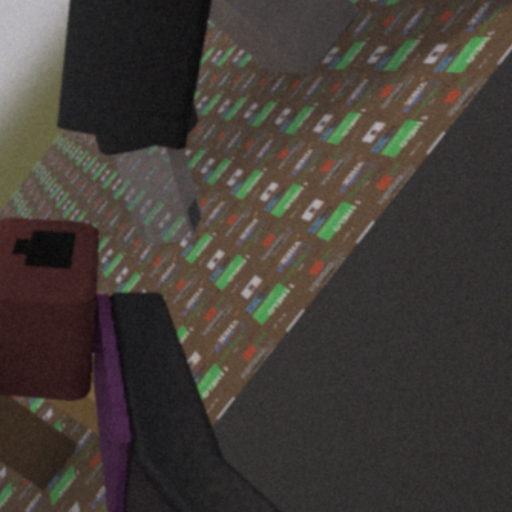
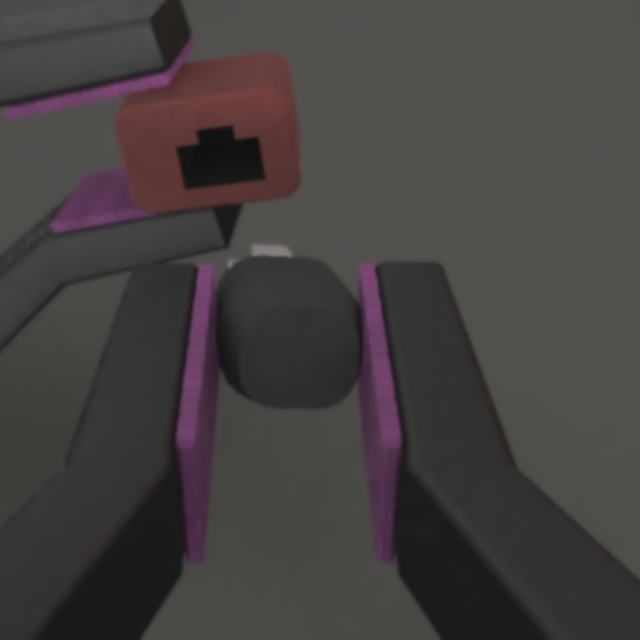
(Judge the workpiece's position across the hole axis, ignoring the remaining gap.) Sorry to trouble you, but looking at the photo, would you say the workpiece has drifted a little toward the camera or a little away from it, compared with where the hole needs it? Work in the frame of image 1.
away
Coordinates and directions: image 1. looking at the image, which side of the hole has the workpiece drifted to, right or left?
right
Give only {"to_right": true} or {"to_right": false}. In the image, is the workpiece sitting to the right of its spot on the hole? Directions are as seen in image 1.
{"to_right": true}
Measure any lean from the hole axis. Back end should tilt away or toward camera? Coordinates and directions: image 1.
toward
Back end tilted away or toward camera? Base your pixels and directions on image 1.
away
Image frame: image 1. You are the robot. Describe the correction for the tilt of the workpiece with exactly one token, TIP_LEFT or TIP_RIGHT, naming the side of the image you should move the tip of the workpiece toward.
TIP_LEFT
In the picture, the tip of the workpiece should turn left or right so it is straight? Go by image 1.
left
